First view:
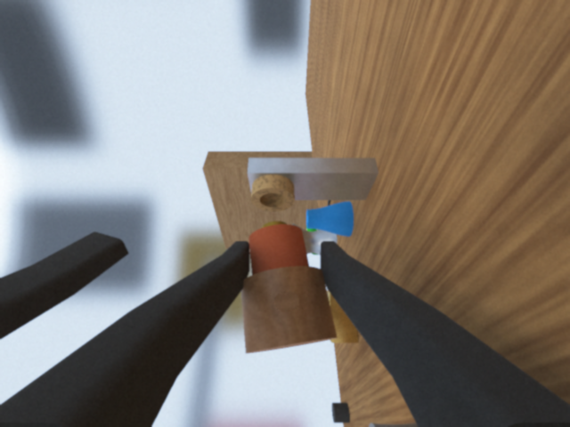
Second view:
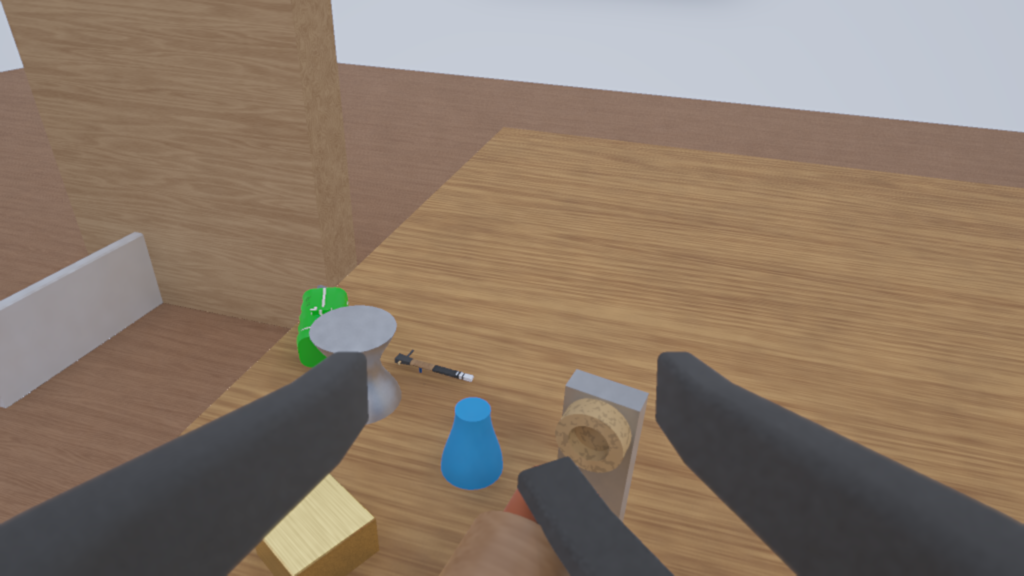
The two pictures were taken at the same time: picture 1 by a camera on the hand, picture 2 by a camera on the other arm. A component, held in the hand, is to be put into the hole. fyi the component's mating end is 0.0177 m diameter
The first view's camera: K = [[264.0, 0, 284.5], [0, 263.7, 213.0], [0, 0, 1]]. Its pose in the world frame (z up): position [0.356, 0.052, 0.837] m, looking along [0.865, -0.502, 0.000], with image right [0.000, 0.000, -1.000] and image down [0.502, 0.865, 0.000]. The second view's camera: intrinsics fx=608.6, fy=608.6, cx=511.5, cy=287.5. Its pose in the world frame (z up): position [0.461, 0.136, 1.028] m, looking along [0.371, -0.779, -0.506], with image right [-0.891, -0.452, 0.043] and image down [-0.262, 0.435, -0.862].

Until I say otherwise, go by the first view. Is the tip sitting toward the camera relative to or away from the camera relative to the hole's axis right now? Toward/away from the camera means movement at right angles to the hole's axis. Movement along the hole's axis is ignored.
Toward
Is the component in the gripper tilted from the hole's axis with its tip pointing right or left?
Left
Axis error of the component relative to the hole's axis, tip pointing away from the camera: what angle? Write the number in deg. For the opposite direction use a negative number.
-1
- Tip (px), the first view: (274, 227)
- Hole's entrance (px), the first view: (272, 200)
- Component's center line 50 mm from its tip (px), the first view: (286, 307)
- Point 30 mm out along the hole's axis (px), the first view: (271, 240)
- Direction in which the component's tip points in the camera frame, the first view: [-0.15, -0.87, 0.47]
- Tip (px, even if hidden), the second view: (572, 483)
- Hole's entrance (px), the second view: (588, 443)
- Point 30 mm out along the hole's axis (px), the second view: (560, 493)
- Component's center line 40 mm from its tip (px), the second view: (524, 572)
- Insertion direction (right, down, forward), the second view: [0.45, -0.43, 0.78]
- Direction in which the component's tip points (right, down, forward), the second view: [0.48, -0.55, 0.68]
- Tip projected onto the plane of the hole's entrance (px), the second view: (592, 447)
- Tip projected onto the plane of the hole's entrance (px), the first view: (275, 199)
